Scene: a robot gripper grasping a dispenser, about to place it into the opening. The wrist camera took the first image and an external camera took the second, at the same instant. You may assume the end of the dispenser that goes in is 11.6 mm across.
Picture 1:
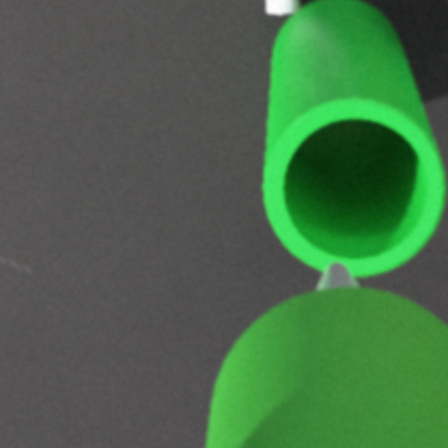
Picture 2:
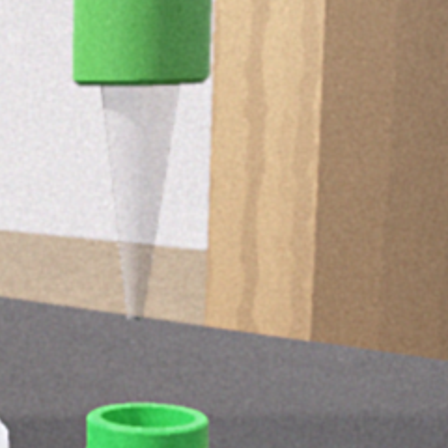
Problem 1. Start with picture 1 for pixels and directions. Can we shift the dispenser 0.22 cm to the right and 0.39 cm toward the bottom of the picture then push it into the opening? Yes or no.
No. That move goes the wrong way. Move the dispenser 0.22 cm to the right and 0.39 cm toward the top of the picture. Then slide it straight in.
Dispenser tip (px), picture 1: [336, 274]
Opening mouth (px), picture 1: [355, 189]
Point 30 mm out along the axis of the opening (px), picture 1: [366, 276]
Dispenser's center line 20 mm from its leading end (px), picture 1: [342, 345]
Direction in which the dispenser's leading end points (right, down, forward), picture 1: [0.03, -0.15, 0.99]
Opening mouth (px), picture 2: [147, 416]
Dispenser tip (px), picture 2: [135, 318]
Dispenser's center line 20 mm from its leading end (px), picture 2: [138, 187]
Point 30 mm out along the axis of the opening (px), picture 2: [151, 226]
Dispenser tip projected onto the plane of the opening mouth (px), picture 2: [133, 422]
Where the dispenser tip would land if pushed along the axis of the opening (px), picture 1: [333, 227]
